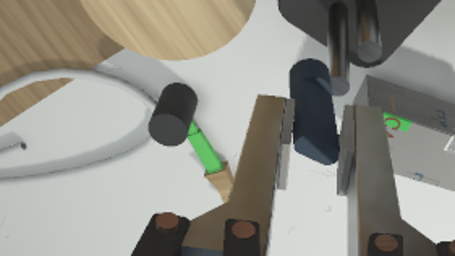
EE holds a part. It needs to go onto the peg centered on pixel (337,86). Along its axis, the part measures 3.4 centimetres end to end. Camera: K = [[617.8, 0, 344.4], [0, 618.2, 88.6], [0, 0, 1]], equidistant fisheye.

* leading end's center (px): [309, 74]
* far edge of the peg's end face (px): [337, 96]
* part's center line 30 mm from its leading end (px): [316, 141]
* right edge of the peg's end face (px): [349, 87]
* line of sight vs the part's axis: 36°
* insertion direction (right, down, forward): [-0.01, -0.55, 0.84]
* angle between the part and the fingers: 7°
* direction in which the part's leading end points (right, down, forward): [-0.11, -0.61, 0.79]
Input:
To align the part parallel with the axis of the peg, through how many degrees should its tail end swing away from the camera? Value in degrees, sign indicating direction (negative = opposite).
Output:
-4
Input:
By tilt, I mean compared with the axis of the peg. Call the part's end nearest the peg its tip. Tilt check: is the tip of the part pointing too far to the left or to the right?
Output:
left
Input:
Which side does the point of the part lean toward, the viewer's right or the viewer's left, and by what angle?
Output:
The viewer's left, 6°
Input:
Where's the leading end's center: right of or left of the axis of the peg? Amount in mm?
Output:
left, 8.9 mm
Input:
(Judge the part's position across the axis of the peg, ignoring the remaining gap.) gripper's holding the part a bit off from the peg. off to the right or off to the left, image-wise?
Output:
to the left
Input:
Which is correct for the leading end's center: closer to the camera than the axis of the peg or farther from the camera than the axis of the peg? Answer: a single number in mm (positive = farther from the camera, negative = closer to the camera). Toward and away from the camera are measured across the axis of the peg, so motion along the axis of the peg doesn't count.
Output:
-4.4
